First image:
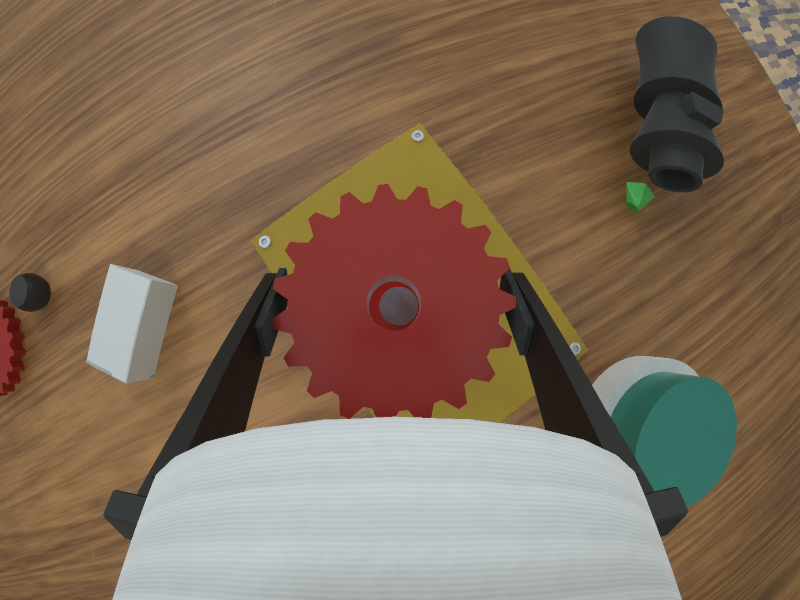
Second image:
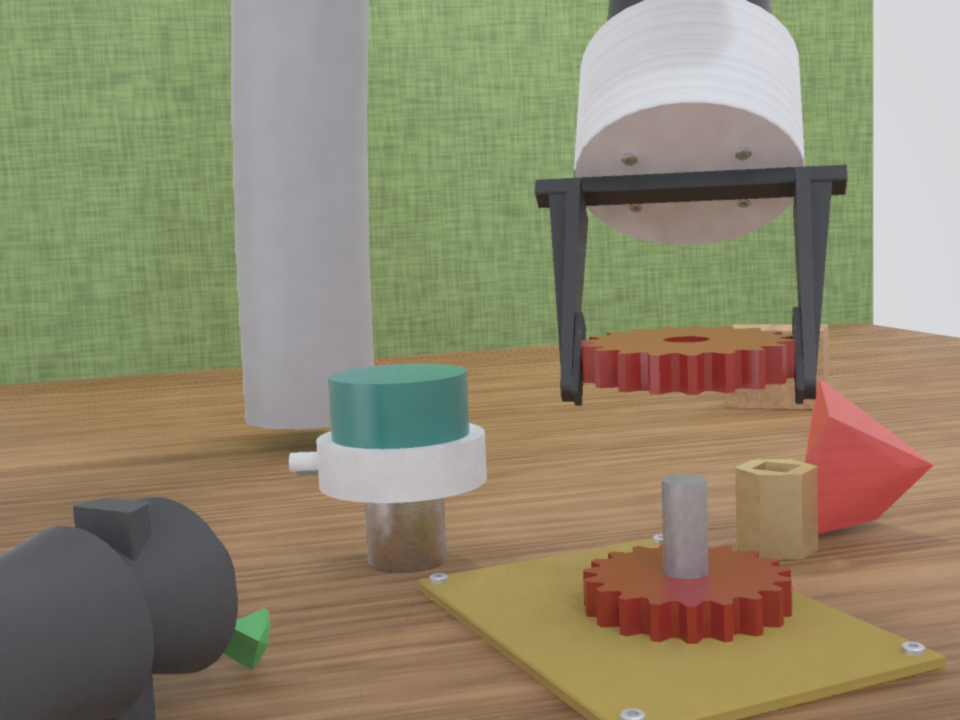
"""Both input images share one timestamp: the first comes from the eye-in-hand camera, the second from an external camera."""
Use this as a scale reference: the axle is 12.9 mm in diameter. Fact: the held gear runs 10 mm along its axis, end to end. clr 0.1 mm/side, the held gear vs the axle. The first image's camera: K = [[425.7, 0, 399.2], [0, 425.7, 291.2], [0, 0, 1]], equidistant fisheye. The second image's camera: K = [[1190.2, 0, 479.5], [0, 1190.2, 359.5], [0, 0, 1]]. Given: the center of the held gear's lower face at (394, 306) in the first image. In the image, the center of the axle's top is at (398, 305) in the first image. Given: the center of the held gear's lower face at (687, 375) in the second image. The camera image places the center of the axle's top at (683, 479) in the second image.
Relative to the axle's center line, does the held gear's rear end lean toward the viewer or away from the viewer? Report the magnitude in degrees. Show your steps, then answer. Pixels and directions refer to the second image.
If it were straight, the held gear would be seen about 82° from end-on
It's seen about 80° from end-on
Its rear end leans 82 - 80 = 2° toward the viewer, so its leading end points away from the viewer
Answer: 2° toward
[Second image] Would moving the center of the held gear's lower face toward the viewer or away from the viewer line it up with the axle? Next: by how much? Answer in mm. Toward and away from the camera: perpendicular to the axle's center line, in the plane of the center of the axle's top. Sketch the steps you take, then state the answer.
Leading end at (687, 375), axle at (683, 479)
Gap along the axis ≈ 30.0 mm
Pushed straight on, it lands at (689, 478)
Its miss has a component of 1.0 px away from the viewer
Scale that way ≈ 0.8 px/mm
Offset = 1.0 / 0.8 = 1.2 mm
Answer: 1.2 mm toward
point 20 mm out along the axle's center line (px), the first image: (399, 302)
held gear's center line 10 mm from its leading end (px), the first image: (393, 303)
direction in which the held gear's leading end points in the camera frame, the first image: [-0.01, 0.10, 0.99]
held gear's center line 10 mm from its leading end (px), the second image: (686, 341)
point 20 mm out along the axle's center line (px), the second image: (682, 411)
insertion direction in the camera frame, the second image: [0.04, 0.99, 0.13]
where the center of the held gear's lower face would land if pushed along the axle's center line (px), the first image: (394, 310)
